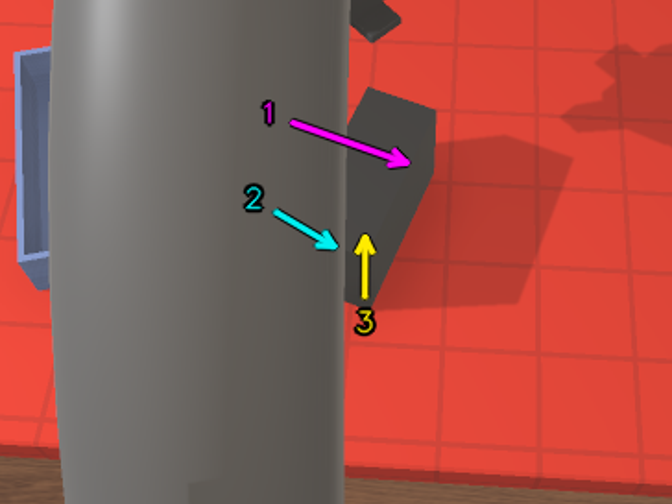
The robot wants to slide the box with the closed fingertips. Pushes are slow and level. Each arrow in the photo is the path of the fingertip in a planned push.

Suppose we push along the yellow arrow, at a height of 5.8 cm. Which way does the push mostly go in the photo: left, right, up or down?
up

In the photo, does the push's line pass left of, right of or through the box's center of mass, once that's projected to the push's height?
Through it

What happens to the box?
It slides along with almost no turn.
